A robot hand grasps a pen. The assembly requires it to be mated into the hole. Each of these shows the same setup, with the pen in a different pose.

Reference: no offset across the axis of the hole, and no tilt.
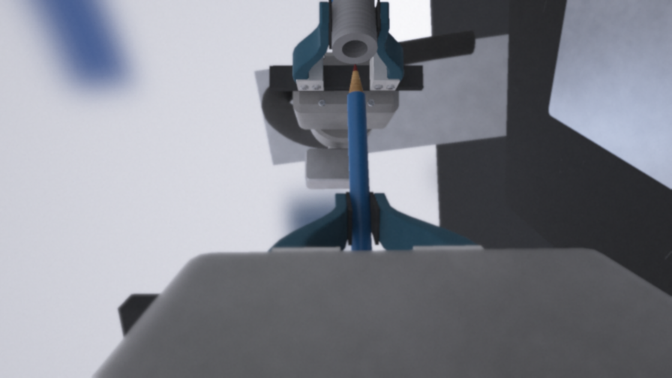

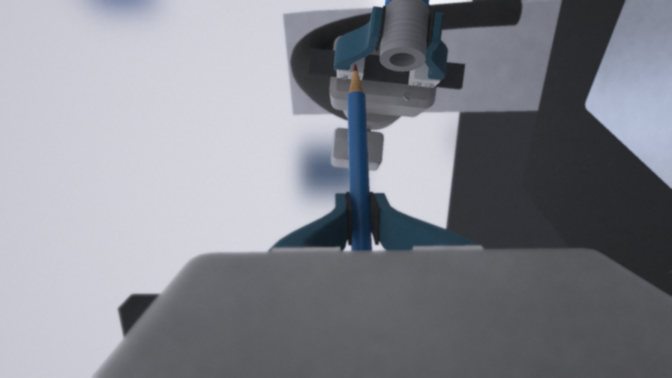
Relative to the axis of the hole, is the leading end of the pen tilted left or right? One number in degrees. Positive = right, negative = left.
-7
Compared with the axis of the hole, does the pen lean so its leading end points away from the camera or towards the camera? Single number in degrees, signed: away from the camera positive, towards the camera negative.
8
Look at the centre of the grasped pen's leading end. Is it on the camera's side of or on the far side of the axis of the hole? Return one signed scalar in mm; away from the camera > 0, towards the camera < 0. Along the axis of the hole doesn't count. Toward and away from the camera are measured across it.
-4.3
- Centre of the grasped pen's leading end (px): (355, 64)
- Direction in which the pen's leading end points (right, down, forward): [-0.01, -0.95, 0.31]
